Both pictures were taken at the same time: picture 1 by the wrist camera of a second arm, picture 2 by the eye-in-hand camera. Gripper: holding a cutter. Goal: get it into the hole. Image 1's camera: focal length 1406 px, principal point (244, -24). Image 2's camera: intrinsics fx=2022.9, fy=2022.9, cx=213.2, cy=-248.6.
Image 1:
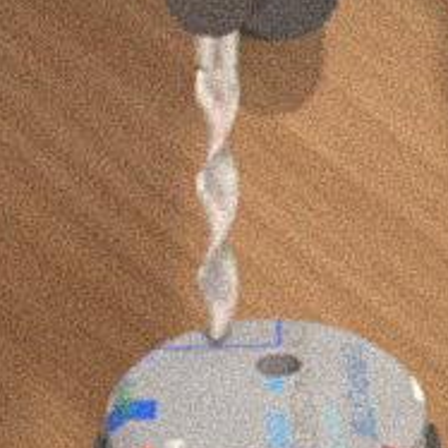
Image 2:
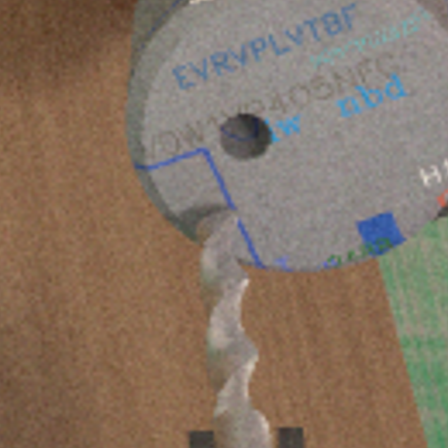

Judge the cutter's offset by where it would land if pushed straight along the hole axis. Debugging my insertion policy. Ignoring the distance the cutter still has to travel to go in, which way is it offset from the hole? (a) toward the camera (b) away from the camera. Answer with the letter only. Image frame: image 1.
b
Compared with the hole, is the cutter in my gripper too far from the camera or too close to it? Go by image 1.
It's too far from the camera.
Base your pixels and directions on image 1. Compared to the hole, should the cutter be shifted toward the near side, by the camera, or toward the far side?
Toward the near side, 6 mm.
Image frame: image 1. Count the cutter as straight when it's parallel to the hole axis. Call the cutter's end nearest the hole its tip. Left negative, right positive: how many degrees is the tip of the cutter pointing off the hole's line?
-2.1°
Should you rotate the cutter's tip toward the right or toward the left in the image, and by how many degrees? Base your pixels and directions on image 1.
Toward the right, 2.1°
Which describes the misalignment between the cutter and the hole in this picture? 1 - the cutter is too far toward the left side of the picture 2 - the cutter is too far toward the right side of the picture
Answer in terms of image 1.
1
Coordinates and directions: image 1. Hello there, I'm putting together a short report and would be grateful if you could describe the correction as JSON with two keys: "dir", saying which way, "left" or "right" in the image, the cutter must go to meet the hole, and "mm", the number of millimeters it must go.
{"dir": "right", "mm": 8}
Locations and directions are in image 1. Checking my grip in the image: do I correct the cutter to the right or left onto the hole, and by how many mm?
Right, 8 mm
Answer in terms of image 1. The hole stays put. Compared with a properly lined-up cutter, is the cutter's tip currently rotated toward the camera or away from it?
The tip is rotated 4.0° away from the camera.
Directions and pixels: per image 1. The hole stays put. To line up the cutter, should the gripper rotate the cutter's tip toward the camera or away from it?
Rotate the tip 4.0° toward the camera.
